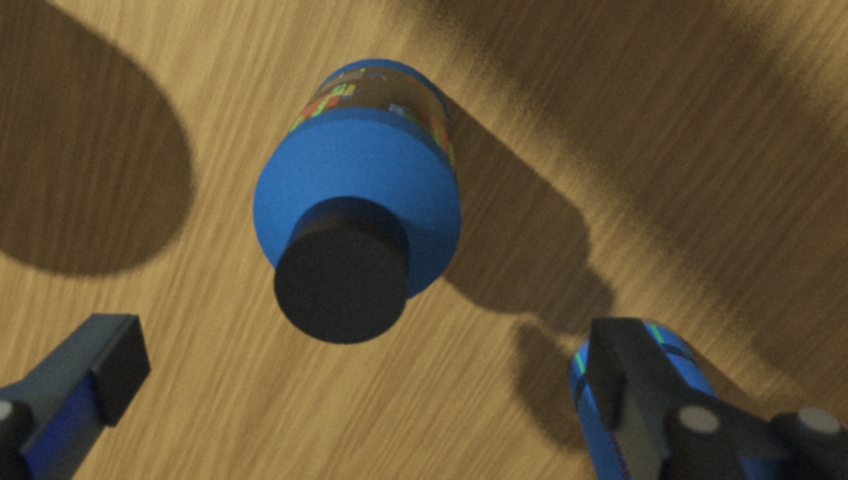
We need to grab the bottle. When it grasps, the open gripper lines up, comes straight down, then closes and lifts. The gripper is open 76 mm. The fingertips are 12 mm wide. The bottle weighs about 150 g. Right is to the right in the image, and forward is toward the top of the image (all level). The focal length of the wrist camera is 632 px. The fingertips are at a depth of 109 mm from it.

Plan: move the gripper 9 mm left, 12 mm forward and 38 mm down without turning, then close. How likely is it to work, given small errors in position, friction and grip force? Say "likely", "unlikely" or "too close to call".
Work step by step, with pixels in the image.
Open fingertips: [165, 193] and [514, 196]
Their height above the table: 99 mm
Way in: clear.
The fingers overlap it by 15 mm from their tips.
They meet a corner or a slope.
That's too steep for friction to hold.
Answer: unlikely

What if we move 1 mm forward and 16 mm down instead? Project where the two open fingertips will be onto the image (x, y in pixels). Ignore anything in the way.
[178, 291] and [569, 294]

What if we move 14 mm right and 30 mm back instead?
[250, 469] and [644, 473]

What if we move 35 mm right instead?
[348, 343] and [791, 346]

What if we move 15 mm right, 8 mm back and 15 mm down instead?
[259, 329] and [642, 332]

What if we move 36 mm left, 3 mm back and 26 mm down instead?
[27, 282] and [386, 285]

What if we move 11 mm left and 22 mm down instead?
[135, 279] and [509, 282]

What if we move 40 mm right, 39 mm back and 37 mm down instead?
[394, 384] and [696, 386]
